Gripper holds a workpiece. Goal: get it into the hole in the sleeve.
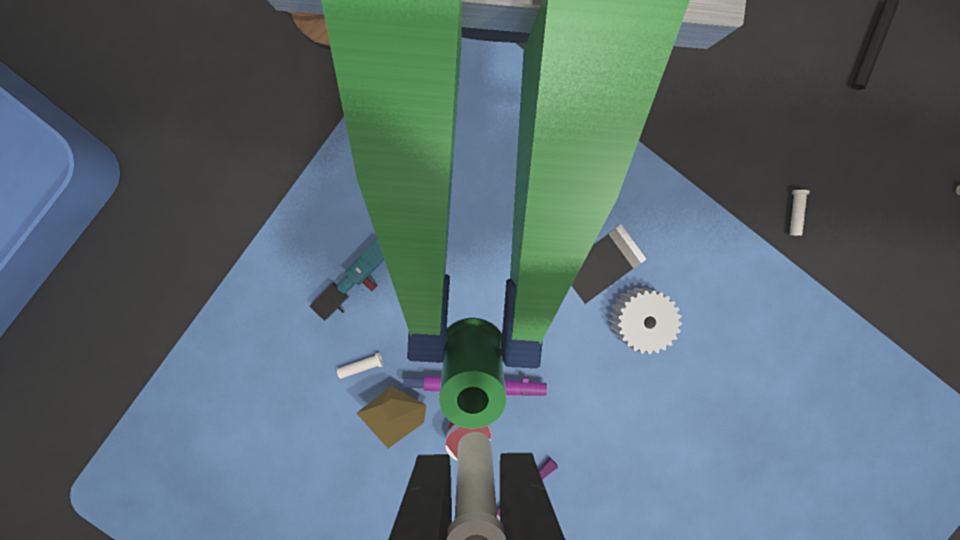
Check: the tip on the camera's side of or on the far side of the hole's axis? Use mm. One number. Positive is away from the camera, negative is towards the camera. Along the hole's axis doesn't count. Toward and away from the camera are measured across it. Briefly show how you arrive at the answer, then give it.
Tip at [474, 447], hole at [472, 400]
Gap along the axis ≈ 11.9 mm
Pushed straight in, it lands at [474, 411]
Its miss has a component of 11.3 px away from the camera
Scale that way ≈ 3.84 px/mm
Offset = 11.3 / 3.84 = 2.9 mm
Answer: 2.9
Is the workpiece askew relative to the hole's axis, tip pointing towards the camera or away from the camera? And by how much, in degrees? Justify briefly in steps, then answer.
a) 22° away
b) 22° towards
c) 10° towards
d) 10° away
If it were straight, the workpiece would be seen about 39° from end-on
It's seen about 29° from end-on
Its tail end leans 39 - 29 = 10° towards the camera, so its tip points away from the camera
Answer: d
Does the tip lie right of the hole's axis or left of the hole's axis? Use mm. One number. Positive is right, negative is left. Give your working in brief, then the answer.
Tip at [474, 447], hole at [472, 400]
Gap along the axis ≈ 11.9 mm
Pushed straight in, it lands at [474, 411]
Its miss has a component of 1.5 px right
Scale that way ≈ 4.54 px/mm
Offset = 1.5 / 4.54 = 0.3 mm
Answer: 0.3
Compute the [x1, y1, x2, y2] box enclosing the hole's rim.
[456, 386, 488, 413]
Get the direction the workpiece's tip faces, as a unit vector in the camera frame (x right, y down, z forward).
[-0.02, -0.18, 0.98]
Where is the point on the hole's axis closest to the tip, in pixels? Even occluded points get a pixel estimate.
[473, 435]
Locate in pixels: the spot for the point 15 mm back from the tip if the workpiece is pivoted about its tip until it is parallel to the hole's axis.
[475, 506]
